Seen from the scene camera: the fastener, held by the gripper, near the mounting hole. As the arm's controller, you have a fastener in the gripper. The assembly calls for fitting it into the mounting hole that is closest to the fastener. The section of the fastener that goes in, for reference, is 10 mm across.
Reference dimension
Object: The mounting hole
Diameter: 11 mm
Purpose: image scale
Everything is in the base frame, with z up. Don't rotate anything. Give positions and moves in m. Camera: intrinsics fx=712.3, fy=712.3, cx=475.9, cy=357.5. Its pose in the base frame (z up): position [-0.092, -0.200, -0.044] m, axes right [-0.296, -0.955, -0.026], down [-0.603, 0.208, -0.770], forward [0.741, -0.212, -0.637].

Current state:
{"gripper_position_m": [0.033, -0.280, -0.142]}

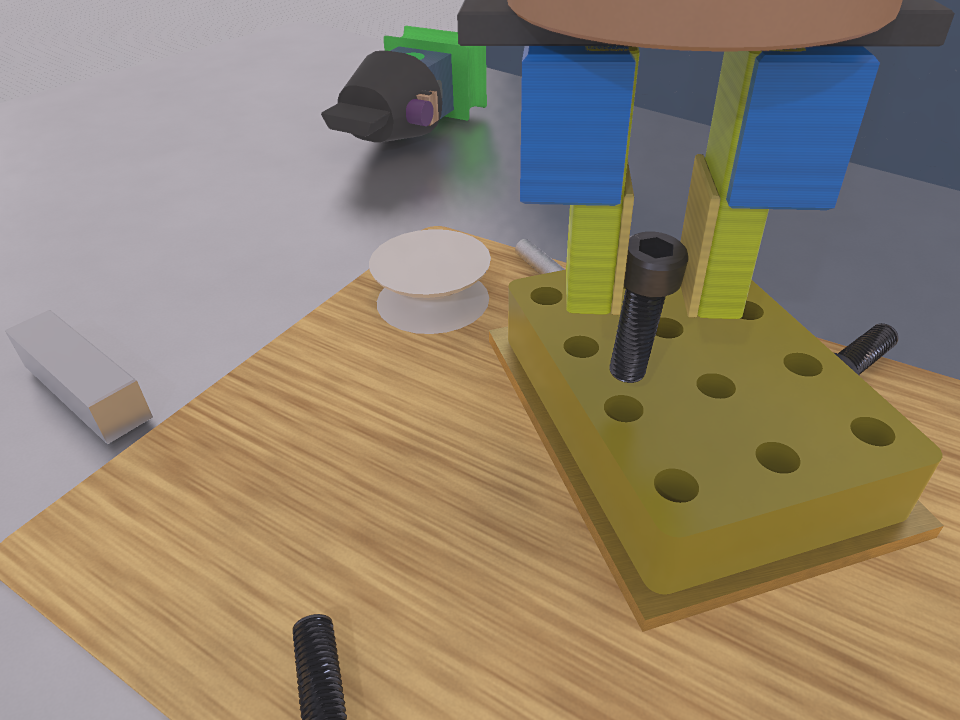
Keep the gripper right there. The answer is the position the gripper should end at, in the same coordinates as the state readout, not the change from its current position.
[0.033, -0.280, -0.142]
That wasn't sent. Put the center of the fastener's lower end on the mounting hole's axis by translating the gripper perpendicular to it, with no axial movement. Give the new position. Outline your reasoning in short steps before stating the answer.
Now at [0.033, -0.280, -0.142]
Move by [-0.003, 0.001, 0.000]
x: 0.033 - 0.003 = 0.030
y: -0.280 + 0.001 = -0.279
z: -0.142 + 0.000 = -0.142
So: [0.030, -0.279, -0.142]
